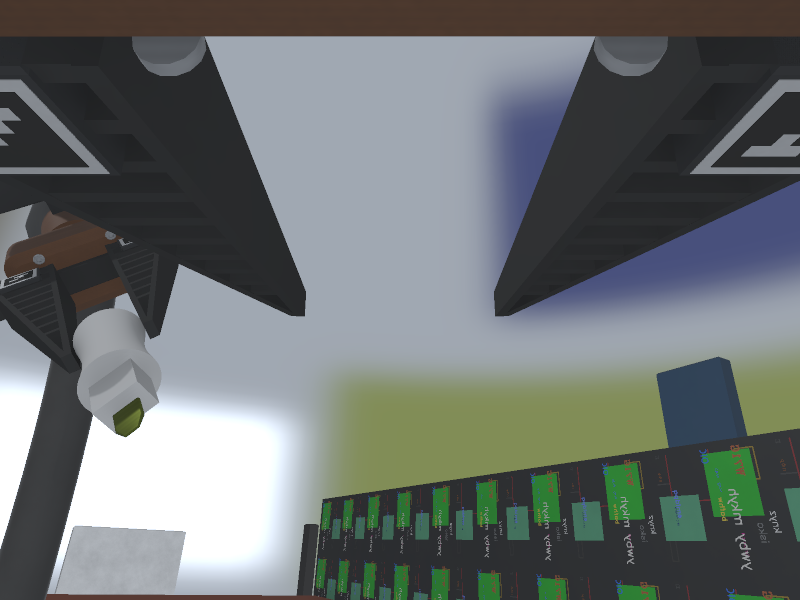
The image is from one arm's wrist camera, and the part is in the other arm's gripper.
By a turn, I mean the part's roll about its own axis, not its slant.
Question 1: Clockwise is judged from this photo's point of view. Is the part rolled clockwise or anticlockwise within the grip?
anticlockwise

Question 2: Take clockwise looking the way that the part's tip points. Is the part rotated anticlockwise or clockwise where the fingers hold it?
clockwise

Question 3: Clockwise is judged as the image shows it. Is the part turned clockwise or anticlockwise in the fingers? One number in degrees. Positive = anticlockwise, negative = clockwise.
+15

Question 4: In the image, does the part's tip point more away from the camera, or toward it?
toward
